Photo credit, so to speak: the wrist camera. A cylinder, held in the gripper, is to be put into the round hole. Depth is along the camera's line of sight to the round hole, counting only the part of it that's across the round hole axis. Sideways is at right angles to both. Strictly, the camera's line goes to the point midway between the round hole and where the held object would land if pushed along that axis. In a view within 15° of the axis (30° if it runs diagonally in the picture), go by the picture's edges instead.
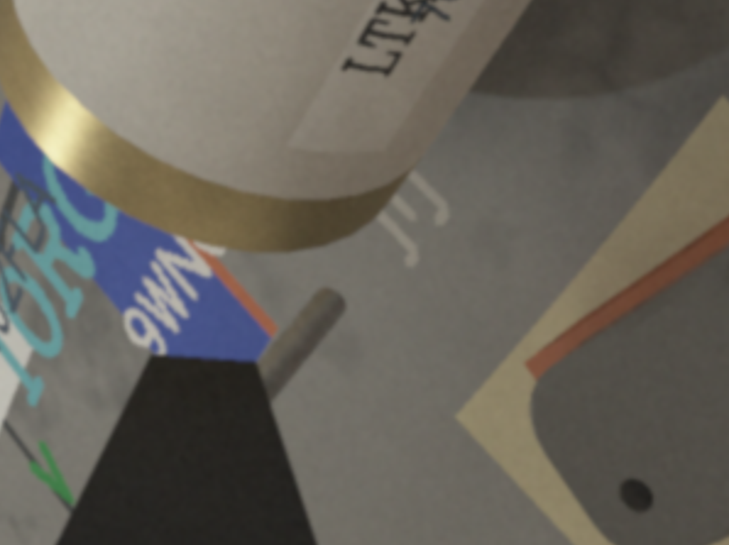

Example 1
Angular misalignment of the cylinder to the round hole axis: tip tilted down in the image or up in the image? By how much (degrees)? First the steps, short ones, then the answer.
Tip at (330, 301)
10 mm back along its center line: (286, 355)
If it were straight, that would be at (272, 334)
The difference has a component of 24.5 px down in the image
At about 9.03 px/mm, that's 24.5 / 9.03 = 2.7 mm
Its rear end leans asin(2.7 / 10) = 16° that way, so its tip points up in the image
Final answer: up, 16°
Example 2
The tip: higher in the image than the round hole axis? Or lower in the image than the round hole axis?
higher
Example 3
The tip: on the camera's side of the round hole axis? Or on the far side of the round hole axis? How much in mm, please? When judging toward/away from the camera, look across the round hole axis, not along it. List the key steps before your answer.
Tip at (330, 301), round hole at (635, 496)
Gap along the axis ≈ 13.7 mm
Pushed straight in, it lands at (402, 260)
Its miss has a component of 40.1 px away from the camera
Scale that way ≈ 6.28 px/mm
Offset = 40.1 / 6.28 = 6.4 mm
Final answer: far side, 6.4 mm
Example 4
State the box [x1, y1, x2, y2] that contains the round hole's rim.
[619, 479, 652, 512]
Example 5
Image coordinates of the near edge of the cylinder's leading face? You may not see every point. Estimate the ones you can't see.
(339, 293)
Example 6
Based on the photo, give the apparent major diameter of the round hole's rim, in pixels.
38 px
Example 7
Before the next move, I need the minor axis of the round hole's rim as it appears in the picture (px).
29 px
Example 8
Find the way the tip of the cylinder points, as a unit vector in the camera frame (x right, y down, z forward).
[0.53, -0.49, 0.69]
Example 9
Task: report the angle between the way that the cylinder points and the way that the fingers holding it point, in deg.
36°
